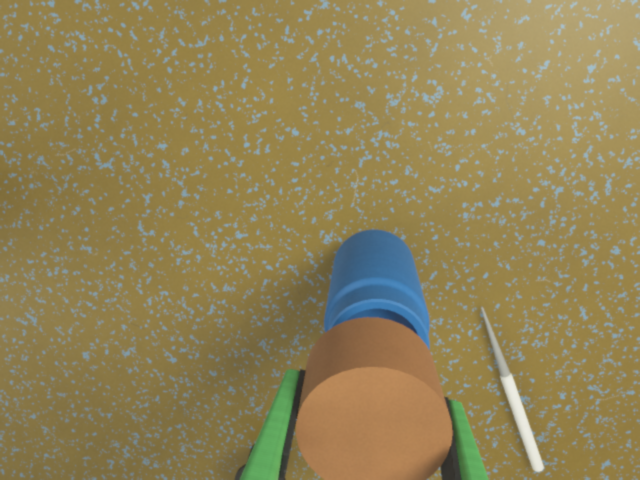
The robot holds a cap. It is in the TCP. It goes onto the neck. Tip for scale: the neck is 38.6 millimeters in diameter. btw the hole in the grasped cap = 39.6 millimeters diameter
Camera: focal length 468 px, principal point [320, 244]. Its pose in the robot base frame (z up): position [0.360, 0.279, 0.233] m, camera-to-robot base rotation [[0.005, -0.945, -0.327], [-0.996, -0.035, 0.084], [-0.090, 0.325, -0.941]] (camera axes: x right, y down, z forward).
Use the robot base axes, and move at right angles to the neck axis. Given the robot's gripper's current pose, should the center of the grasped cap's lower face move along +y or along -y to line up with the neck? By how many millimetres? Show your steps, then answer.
Move right ≈ 2.9 mm, along [0.07, -1.00, 0.00]
Move farther from the camera ≈ 0.2 mm, along [-1.00, -0.07, 0.00]
y: 2.9 × -1.0 + 0.2 × -0.07 = -2.9 mm
So: -y, 2.9 mm

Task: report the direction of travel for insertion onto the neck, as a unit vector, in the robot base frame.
[0.00, 0.00, -1.00]

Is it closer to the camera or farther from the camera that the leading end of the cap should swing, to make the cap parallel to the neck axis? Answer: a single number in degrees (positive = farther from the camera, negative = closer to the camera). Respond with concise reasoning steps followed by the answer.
Leading end at [369, 374]
20 mm back along its center line: [372, 413]
If it were straight, that would be at [370, 414]
The difference has a component of 0.7 px closer to the camera
At about 2.79 px/mm, that's 0.7 / 2.79 = 0.3 mm
Its rear end leans asin(0.3 / 20) = 1° that way, so its leading end points farther from the camera
So: -1

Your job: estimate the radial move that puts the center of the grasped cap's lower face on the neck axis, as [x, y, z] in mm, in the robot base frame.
[0.0, -2.9, 0.0]

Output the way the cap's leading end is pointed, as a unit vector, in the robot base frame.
[-0.01, 0.02, -1.00]

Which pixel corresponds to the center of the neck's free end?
[377, 346]

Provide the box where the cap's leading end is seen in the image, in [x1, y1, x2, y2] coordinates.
[306, 317, 434, 427]

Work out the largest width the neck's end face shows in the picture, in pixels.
100 px

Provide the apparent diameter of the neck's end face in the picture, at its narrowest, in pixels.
86 px

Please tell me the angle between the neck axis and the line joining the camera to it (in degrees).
31°

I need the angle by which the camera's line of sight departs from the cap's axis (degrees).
34°

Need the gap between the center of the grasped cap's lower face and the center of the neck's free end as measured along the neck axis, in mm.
18.2 mm

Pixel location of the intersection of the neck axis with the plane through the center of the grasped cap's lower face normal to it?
[378, 375]

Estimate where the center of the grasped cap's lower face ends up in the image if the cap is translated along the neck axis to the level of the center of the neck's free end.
[369, 346]
